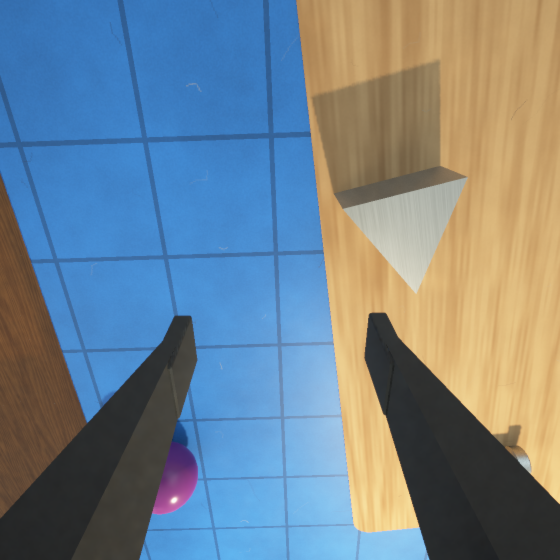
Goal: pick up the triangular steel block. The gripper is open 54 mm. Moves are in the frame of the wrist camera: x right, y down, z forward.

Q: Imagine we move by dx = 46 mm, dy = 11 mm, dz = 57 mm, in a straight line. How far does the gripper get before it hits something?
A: All the way
